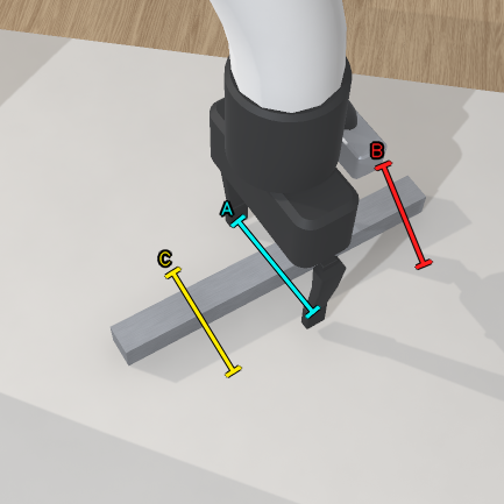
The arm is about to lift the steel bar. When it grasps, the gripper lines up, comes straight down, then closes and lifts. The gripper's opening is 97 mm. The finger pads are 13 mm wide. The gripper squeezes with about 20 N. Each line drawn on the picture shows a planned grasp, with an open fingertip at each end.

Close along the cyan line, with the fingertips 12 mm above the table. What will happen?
It's held firmly, and lifts cleanly.
